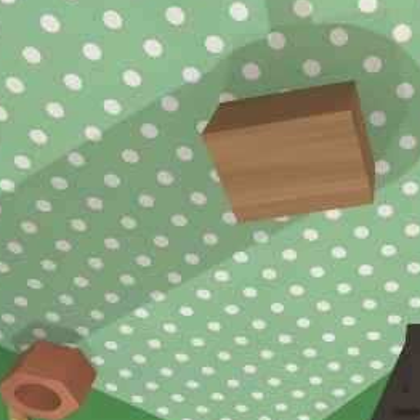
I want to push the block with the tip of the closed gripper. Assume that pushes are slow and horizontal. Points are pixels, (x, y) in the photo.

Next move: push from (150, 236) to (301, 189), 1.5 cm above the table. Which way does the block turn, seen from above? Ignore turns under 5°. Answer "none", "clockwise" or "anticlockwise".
anticlockwise
